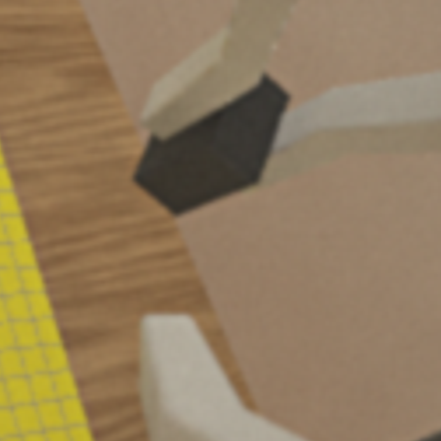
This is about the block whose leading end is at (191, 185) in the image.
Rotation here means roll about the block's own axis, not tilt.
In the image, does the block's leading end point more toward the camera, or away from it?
Toward
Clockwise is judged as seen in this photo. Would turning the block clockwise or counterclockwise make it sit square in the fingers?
Counterclockwise
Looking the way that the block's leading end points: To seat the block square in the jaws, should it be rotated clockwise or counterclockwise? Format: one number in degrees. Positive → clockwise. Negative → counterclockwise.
5.9
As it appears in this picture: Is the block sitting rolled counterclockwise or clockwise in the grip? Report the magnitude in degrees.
Clockwise, 5.9°
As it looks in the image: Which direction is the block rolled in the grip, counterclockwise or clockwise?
Clockwise
